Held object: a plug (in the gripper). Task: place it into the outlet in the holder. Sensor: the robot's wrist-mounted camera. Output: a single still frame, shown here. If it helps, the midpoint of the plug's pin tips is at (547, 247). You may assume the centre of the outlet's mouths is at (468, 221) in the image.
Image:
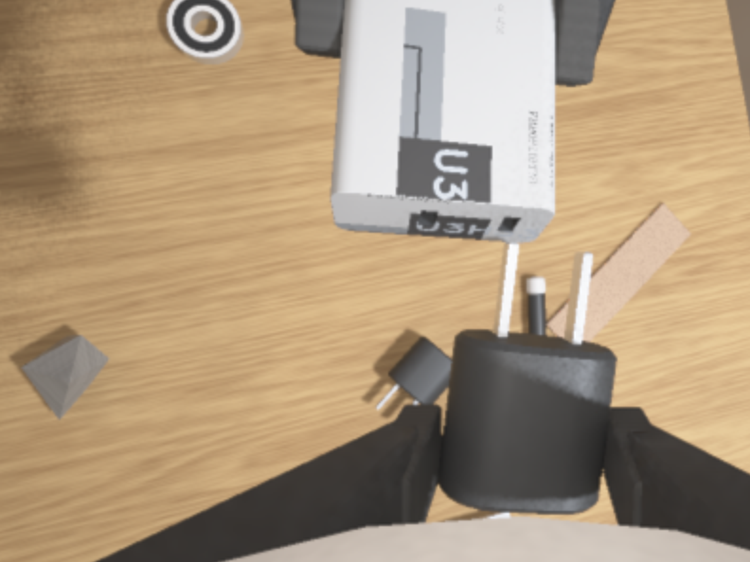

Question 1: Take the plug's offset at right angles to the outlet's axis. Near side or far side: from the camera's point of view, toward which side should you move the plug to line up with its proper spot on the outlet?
Near side
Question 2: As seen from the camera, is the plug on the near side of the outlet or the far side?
far
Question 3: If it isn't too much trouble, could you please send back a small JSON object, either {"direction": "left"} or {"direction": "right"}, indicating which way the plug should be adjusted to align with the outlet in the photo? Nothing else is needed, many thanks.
{"direction": "left"}
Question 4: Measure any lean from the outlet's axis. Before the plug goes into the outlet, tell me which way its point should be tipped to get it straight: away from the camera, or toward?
Away
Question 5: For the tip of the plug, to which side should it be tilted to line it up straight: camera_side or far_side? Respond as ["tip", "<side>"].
["tip", "far_side"]
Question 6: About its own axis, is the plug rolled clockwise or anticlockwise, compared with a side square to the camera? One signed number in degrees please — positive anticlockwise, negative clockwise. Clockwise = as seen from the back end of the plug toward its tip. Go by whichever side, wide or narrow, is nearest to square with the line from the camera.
-12.3
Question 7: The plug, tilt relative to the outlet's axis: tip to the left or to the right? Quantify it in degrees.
6.2° right
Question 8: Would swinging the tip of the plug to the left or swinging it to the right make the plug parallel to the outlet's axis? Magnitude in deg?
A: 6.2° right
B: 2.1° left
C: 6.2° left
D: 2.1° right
C
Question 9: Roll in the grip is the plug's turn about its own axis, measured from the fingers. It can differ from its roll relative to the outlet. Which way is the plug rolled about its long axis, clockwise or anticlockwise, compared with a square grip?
clockwise
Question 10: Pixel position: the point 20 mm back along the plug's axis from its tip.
(533, 363)
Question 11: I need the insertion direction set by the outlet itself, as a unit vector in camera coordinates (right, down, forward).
[0.01, -0.98, 0.22]
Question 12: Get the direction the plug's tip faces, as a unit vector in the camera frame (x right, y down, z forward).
[0.12, -0.99, -0.04]
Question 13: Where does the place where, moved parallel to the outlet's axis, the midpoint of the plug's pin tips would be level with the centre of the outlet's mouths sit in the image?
(547, 239)
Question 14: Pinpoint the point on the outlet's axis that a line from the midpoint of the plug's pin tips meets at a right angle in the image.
(468, 229)
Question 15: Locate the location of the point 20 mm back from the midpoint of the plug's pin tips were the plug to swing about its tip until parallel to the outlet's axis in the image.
(547, 364)
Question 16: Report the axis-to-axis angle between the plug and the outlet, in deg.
16.8
